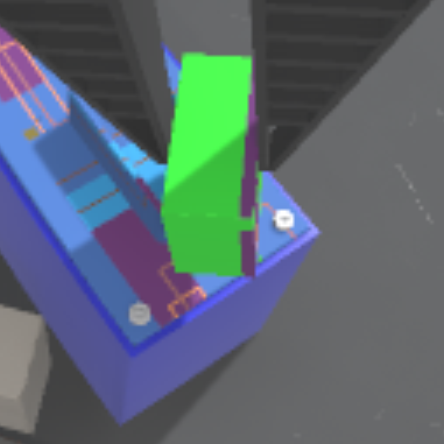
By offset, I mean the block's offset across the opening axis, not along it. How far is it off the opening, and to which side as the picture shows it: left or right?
20.2 mm to the right
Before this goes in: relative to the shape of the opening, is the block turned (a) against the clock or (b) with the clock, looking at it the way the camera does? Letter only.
b
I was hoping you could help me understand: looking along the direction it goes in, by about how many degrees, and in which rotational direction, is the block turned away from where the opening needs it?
42° clockwise
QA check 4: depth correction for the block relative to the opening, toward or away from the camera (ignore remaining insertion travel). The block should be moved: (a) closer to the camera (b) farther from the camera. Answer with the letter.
b
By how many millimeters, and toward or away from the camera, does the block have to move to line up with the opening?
18.4 mm away from the camera.
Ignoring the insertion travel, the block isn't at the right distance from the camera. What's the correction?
Move it farther from the camera.
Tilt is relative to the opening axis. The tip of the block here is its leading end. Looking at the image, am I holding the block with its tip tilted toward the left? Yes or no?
No
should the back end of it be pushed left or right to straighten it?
right
